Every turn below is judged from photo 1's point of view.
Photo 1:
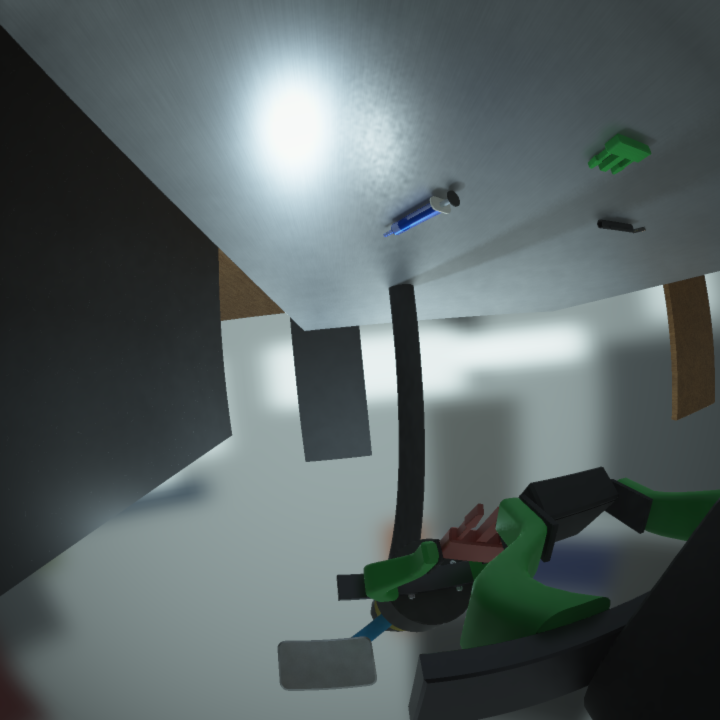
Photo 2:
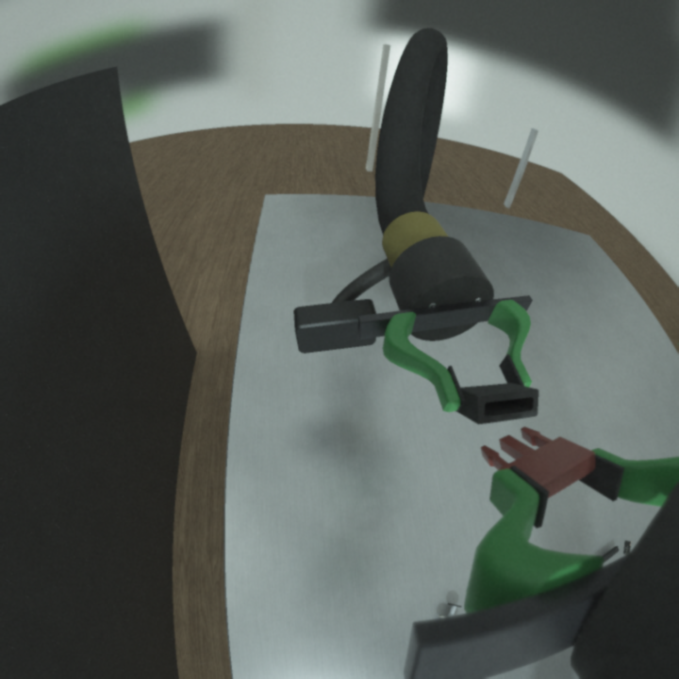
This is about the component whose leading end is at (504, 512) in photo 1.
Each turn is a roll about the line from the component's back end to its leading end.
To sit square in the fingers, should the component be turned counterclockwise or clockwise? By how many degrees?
17 deg counterclockwise

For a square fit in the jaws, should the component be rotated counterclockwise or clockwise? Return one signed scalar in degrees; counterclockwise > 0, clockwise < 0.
17
